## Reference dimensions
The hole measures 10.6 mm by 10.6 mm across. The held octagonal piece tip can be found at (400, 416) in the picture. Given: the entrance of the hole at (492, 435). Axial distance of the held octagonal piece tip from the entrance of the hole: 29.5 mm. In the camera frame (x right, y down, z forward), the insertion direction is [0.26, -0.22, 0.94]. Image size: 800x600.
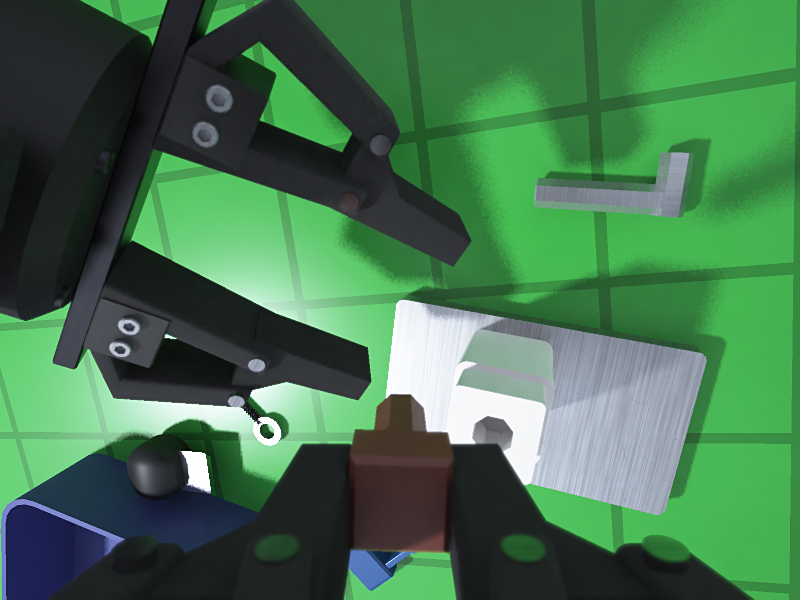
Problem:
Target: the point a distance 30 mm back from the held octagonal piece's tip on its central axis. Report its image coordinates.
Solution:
(400, 486)
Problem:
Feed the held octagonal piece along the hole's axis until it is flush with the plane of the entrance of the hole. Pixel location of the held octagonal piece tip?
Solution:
(429, 370)
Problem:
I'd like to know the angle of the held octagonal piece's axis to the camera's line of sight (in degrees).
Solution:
22°
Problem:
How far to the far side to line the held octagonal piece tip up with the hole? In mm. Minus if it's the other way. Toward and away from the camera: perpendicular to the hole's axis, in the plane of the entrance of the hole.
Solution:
10.4
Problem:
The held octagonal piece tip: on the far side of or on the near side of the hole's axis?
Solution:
near side
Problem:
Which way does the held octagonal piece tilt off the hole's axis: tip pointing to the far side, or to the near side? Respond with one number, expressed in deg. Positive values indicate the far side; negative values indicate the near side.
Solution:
9
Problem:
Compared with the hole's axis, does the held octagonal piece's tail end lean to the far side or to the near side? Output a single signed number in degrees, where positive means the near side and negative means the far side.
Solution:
9
